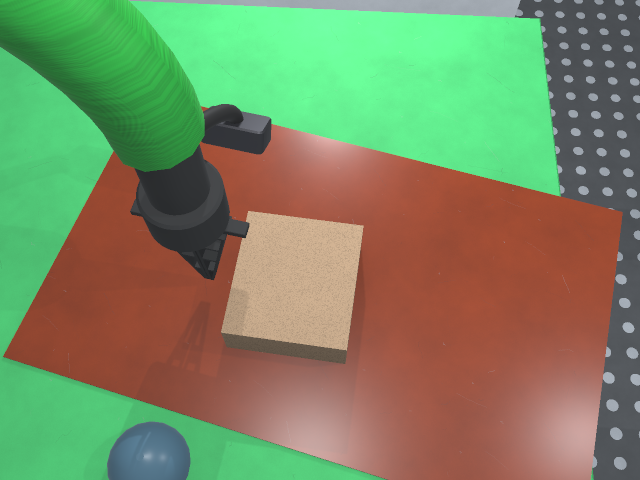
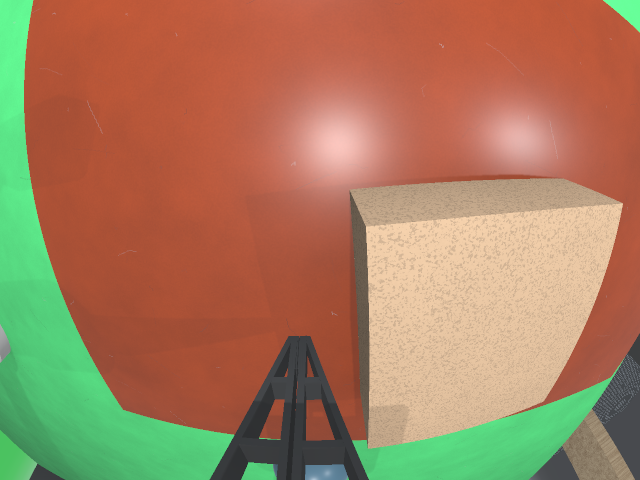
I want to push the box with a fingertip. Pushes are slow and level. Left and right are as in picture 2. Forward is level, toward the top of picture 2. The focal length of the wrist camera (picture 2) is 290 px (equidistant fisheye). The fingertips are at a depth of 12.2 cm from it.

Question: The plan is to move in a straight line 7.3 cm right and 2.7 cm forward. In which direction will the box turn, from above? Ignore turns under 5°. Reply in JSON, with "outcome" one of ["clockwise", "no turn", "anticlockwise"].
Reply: {"outcome": "clockwise"}

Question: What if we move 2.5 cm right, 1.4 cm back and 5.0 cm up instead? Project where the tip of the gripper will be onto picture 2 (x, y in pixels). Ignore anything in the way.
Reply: [368, 458]

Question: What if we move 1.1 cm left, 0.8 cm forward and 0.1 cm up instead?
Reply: [273, 330]

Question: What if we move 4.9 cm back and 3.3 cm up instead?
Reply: [302, 457]

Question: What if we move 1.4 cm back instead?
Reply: [301, 364]
